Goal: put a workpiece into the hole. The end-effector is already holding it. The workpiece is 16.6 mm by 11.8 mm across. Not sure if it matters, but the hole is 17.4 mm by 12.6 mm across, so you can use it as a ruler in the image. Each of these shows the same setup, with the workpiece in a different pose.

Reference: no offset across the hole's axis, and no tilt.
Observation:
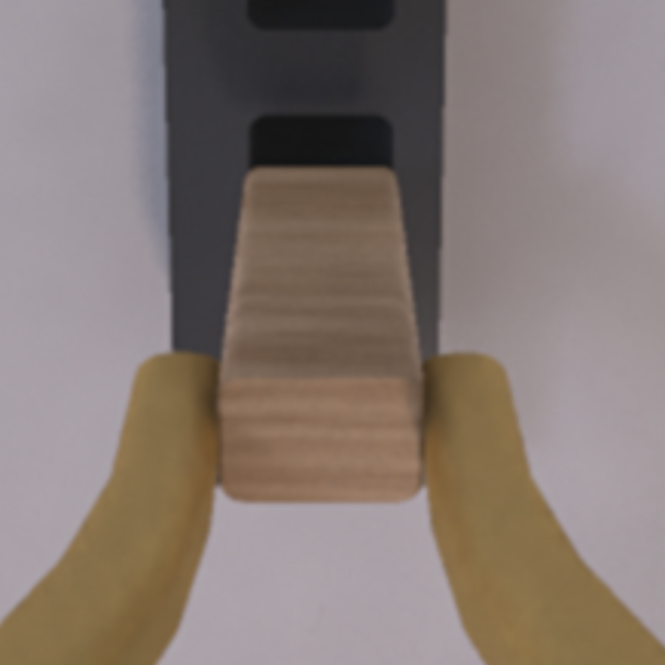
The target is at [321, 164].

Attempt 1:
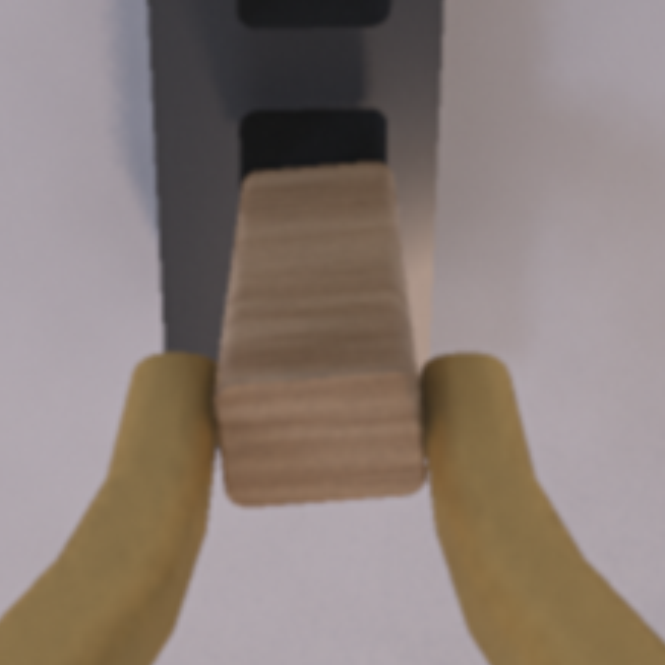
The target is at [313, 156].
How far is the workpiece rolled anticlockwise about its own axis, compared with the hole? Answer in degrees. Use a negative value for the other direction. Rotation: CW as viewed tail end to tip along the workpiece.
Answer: 5.0
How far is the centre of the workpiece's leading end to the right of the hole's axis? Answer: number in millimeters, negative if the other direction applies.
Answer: 0
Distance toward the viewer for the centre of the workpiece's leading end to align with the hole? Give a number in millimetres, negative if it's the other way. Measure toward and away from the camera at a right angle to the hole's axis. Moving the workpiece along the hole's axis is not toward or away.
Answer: 0
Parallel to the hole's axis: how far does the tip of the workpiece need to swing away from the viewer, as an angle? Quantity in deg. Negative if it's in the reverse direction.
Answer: -10.5
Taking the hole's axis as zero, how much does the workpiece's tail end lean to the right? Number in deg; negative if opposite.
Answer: -2.0

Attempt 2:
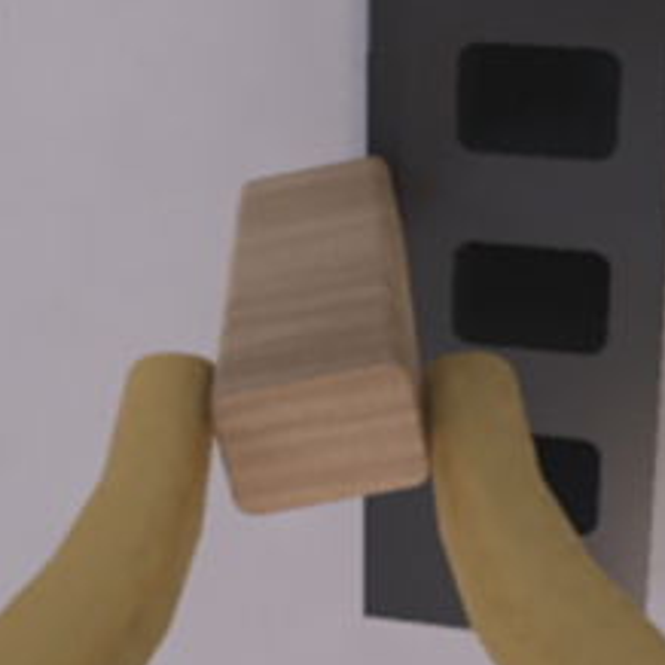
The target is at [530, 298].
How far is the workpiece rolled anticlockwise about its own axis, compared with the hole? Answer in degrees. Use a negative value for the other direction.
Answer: 12.3
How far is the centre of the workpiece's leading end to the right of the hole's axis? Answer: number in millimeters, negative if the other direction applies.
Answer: -25
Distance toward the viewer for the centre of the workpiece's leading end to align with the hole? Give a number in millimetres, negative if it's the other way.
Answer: -3
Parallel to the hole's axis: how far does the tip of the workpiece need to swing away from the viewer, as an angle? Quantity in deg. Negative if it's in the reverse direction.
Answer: -3.3
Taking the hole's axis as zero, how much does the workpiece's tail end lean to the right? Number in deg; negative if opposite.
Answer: 10.8

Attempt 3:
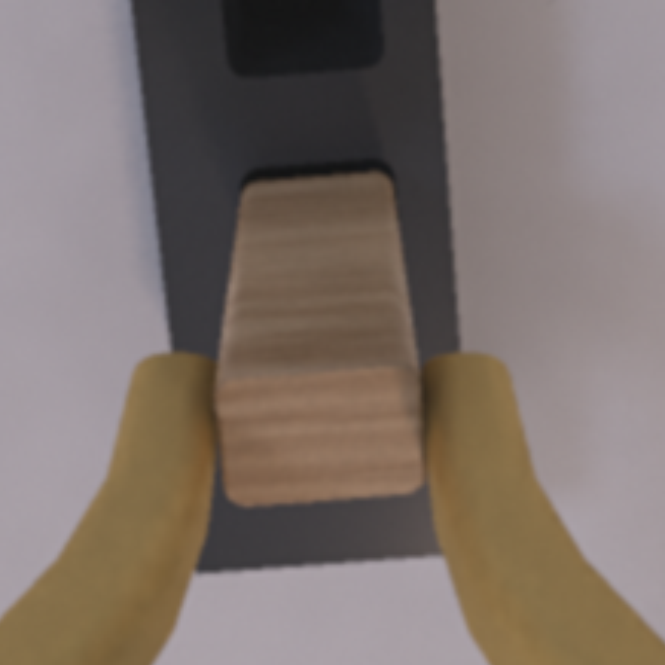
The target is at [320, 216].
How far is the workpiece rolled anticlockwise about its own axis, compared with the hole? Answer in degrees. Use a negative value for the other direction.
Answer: 0.0
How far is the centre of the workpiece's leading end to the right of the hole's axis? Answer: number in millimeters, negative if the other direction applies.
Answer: 0
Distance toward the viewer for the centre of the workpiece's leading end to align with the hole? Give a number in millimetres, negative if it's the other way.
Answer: 0
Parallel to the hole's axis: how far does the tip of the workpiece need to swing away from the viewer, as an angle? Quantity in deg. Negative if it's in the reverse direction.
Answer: 0.0
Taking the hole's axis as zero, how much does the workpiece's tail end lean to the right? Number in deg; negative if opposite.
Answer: 0.3

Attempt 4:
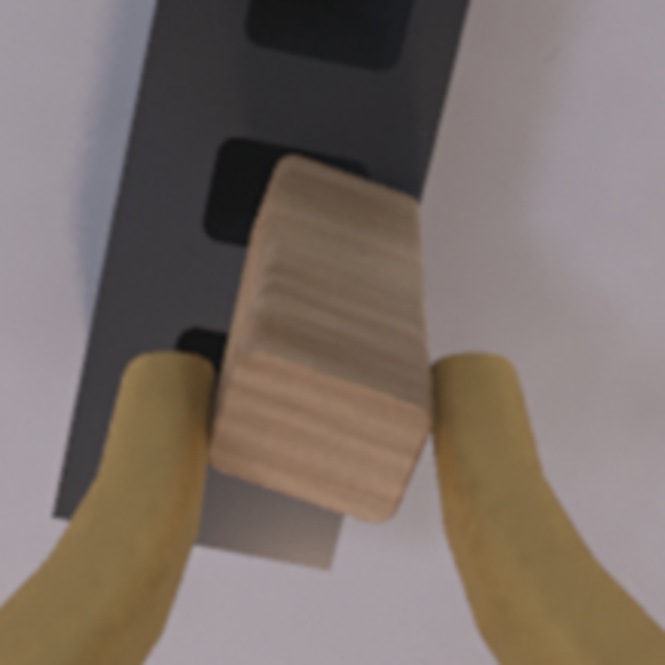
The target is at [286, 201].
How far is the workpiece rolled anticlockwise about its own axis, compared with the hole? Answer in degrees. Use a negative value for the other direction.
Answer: -7.5
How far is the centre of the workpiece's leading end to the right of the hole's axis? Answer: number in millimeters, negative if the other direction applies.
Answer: 6
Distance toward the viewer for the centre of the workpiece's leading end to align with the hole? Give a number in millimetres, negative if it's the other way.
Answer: 2
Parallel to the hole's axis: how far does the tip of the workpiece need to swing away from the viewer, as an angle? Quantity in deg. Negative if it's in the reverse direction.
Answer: 1.1
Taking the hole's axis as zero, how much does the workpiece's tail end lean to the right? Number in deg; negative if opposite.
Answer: -2.8

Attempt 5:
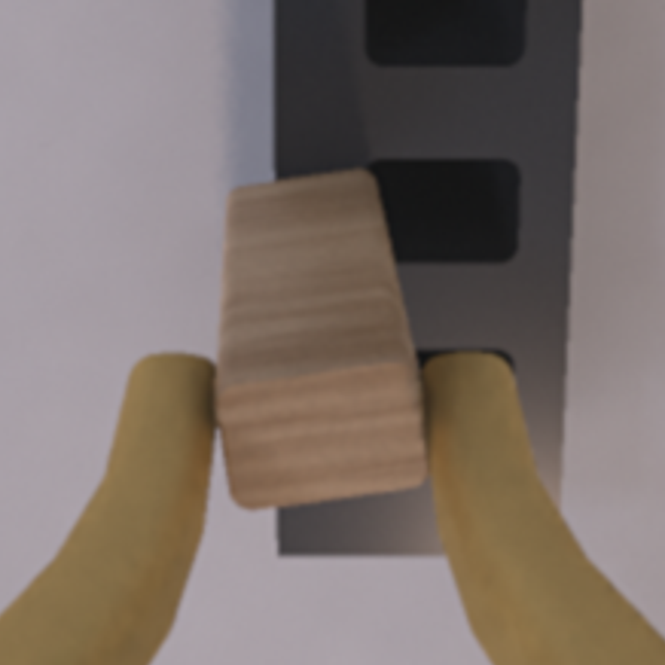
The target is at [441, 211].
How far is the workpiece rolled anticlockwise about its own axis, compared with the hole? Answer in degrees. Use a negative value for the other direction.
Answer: 7.6
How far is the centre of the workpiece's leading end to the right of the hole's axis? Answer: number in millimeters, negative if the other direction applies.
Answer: -15
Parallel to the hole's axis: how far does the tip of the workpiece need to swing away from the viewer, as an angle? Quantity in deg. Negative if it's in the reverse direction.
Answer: -1.8
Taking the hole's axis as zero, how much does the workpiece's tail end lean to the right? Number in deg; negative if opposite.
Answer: 2.6

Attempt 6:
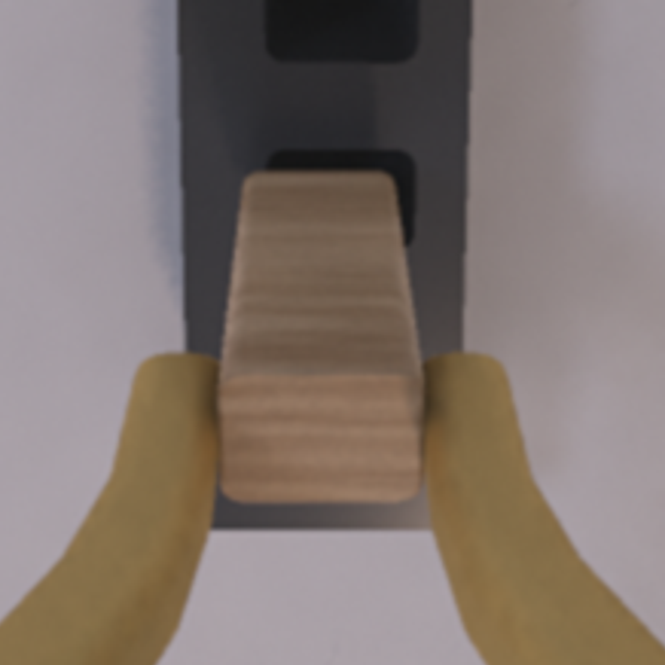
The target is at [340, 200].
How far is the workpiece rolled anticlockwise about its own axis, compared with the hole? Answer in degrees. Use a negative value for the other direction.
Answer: 0.1
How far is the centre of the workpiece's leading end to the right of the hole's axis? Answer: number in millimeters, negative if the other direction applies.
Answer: -3
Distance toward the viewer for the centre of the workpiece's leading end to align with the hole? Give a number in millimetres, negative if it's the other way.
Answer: -1
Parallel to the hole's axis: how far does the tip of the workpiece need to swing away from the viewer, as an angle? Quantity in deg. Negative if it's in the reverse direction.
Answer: -1.3
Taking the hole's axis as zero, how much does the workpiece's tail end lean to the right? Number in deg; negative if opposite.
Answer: 0.4

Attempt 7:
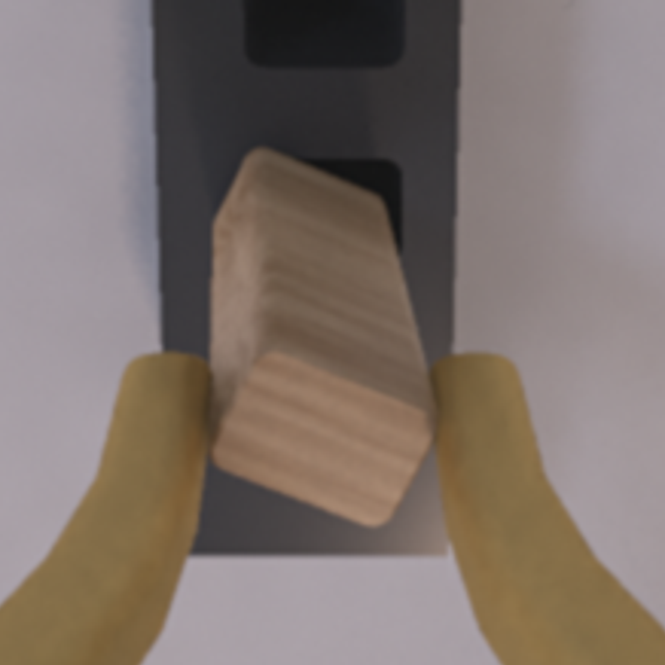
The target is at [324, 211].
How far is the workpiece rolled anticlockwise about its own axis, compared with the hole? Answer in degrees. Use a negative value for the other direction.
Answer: -25.7
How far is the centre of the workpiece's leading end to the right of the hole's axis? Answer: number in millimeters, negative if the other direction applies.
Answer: -3
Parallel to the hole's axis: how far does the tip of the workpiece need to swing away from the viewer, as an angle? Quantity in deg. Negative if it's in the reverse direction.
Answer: -0.2
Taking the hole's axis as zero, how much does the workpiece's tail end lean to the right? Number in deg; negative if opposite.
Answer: 3.4
